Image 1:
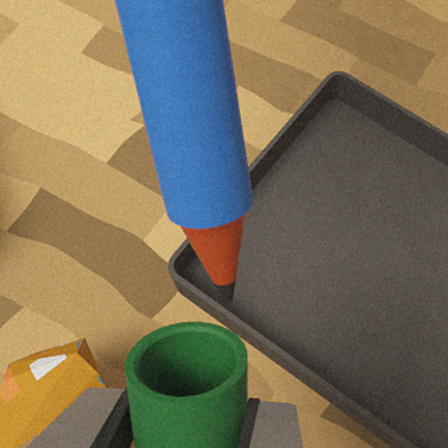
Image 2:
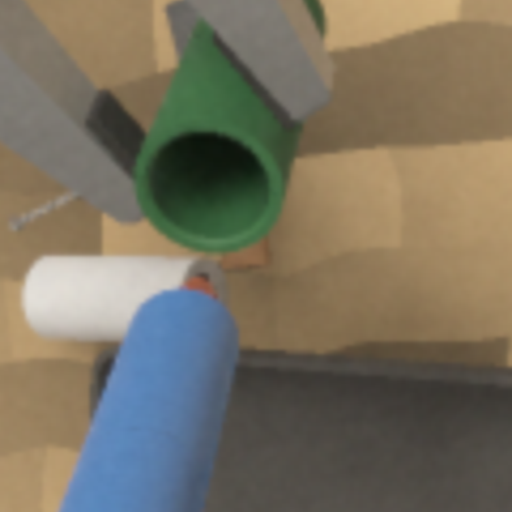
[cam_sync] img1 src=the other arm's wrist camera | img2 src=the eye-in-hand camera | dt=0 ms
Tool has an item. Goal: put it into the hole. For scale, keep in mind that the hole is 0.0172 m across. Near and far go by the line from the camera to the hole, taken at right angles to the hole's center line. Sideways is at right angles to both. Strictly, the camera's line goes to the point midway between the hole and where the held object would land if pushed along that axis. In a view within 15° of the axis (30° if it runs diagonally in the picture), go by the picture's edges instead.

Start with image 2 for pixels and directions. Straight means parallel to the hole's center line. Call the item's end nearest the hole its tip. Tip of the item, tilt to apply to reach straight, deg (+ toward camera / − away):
9°
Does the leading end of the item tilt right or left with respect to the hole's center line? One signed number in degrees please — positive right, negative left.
0
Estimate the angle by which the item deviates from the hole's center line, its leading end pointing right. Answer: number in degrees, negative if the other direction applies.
0
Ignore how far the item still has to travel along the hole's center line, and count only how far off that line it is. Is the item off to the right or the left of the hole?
It's off to the right.
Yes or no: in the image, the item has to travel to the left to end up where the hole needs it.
Yes
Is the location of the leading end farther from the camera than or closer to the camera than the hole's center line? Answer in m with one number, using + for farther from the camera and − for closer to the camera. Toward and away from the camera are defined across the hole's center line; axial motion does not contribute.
0.010
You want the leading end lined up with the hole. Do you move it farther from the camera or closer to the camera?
Closer
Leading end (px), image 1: (228, 299)
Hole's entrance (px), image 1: (187, 358)
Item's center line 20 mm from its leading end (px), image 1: (210, 206)
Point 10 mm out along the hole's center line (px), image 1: (184, 313)
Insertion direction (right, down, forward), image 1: [-0.05, 0.89, 0.46]
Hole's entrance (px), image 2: (208, 188)
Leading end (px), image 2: (202, 277)
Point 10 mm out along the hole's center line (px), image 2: (197, 223)
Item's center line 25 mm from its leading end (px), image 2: (179, 354)
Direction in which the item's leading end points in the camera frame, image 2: [-0.03, -0.43, 0.90]
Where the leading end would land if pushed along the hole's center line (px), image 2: (211, 249)
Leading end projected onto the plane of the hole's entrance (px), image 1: (229, 332)
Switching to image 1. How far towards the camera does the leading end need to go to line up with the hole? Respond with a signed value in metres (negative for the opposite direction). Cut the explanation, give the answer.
0.006
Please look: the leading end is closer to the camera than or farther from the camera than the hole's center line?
Farther
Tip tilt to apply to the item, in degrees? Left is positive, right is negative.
+8°
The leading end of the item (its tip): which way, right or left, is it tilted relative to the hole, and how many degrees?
Right, 8°
